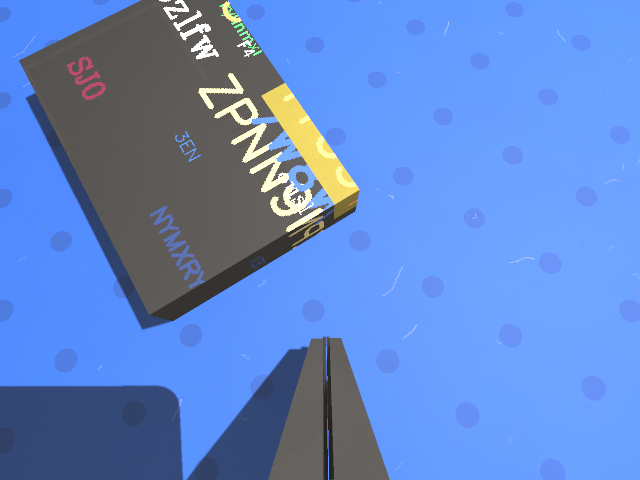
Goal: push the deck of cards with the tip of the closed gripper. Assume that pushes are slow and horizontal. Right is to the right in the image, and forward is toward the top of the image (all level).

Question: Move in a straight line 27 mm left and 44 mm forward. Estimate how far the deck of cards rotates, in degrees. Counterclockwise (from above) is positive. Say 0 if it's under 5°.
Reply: 0
